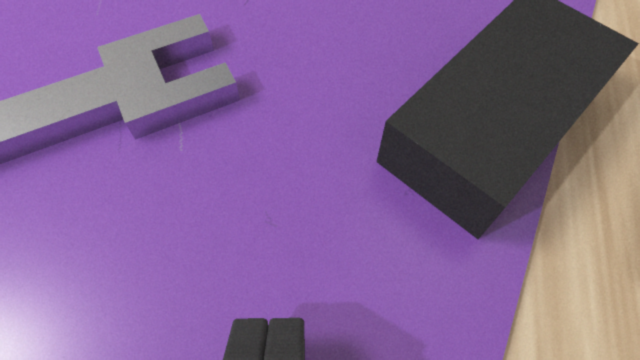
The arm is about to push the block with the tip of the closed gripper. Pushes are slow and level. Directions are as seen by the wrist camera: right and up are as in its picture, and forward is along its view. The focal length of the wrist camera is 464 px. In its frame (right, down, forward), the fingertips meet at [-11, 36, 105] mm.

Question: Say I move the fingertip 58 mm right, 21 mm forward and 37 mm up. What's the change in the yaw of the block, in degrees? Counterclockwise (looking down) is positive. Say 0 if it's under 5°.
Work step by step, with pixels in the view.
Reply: The push goes from [269, 339] to [493, 176].
In the view, it goes mostly right.
The center of mass is at [505, 103].
The push's line passes below the center of mass.
Pushing right, below the center of mass, turns it counterclockwise.
Answer: 13
